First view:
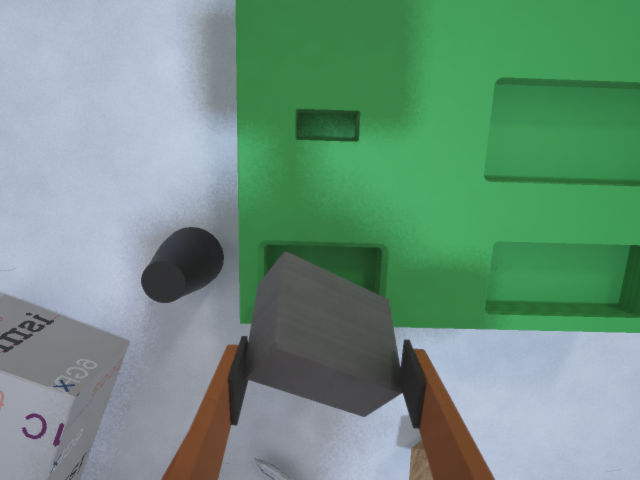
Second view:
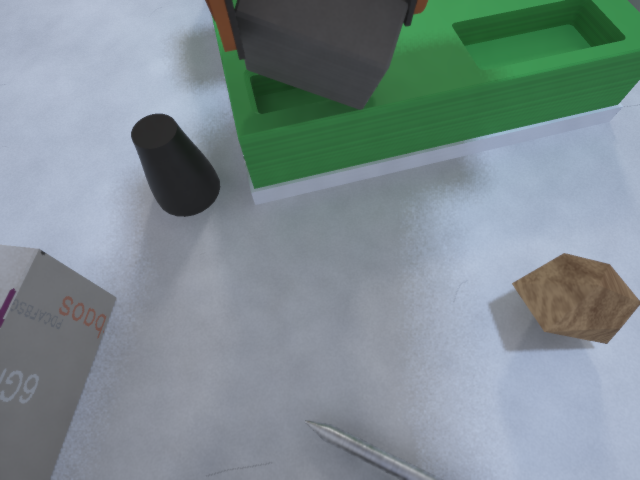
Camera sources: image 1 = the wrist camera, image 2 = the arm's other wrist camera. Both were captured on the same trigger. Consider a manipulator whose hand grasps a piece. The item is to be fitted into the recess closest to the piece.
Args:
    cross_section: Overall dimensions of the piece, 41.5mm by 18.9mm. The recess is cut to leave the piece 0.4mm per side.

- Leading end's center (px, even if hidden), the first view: (324, 291)
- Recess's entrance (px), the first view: (322, 274)
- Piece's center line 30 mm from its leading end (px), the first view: (325, 371)
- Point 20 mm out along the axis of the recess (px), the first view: (323, 293)
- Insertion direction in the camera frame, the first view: [-0.01, -0.21, 0.98]
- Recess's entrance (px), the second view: (310, 78)
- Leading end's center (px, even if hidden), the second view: (312, 65)
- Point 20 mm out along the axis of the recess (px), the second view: (306, 27)
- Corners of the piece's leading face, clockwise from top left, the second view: (264, 20), (374, 61), (360, 108), (248, 68)
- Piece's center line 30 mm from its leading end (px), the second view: (321, 15)
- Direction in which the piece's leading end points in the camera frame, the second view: [-0.09, -0.02, 1.00]
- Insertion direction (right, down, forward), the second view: [0.03, 0.44, 0.90]
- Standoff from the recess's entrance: 8.4 mm
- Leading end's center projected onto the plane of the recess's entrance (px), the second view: (313, 84)
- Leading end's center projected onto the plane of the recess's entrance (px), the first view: (323, 283)

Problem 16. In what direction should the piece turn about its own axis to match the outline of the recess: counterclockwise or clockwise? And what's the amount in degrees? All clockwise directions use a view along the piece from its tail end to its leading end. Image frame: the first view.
Counterclockwise, 31°

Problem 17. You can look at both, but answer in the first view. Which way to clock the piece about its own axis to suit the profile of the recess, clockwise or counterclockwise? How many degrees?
Counterclockwise, 31°

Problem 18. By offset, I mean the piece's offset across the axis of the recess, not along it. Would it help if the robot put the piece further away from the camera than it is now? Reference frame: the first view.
No

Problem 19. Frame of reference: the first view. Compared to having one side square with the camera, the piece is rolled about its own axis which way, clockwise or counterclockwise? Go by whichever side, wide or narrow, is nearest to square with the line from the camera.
Clockwise

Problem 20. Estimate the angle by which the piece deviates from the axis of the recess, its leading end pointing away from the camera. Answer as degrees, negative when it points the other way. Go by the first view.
-28

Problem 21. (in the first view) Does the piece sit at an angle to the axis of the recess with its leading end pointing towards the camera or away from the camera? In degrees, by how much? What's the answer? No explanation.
Towards, 28°

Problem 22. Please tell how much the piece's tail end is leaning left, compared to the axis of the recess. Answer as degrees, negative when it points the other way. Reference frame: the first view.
3

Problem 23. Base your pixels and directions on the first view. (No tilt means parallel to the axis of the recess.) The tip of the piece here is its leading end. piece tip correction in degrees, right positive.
-3

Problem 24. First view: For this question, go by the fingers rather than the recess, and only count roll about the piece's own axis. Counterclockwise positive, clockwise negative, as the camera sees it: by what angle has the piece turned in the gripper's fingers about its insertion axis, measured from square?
-31°

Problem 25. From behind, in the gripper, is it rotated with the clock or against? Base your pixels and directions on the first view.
with
